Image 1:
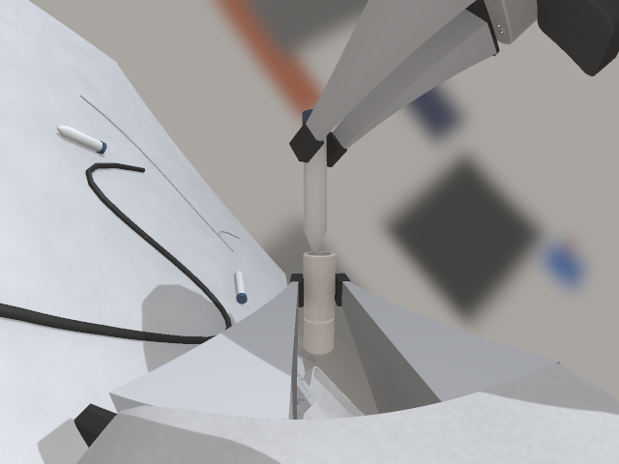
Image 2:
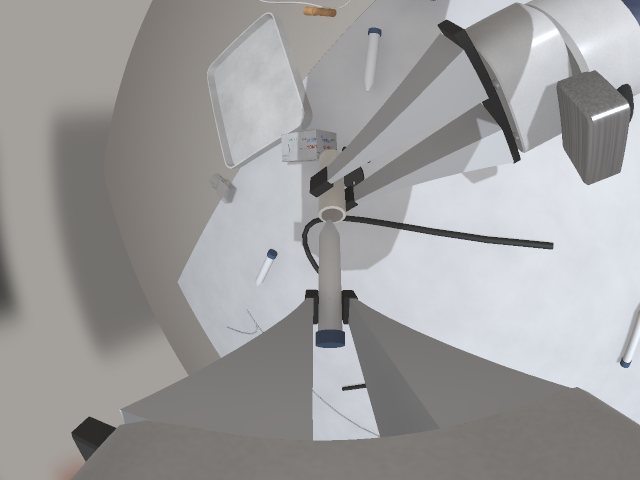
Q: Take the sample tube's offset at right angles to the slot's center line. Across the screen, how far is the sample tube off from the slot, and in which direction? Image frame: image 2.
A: 2 mm to the left
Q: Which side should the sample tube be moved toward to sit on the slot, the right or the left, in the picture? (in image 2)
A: right
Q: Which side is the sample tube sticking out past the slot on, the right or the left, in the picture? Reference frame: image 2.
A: left
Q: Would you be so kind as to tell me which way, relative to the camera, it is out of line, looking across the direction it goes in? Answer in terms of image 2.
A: Away from the camera
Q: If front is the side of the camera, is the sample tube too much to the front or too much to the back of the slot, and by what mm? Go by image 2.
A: Too much to the back, 4 mm.
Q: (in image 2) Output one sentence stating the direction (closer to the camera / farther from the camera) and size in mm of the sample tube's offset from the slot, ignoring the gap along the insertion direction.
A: The sample tube is 4 mm farther from the camera.
